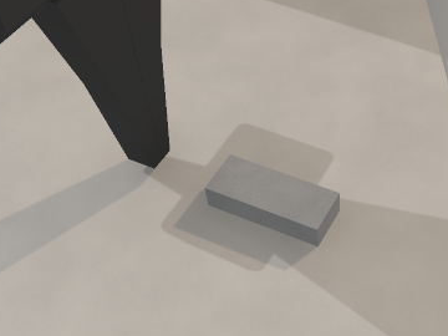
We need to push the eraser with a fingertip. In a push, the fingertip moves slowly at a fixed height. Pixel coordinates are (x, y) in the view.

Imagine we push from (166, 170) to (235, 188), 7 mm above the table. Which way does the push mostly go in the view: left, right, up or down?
right

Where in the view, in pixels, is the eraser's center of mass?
(272, 199)

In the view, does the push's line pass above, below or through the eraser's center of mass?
Through it

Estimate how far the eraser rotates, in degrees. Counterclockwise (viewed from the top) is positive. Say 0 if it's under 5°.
0
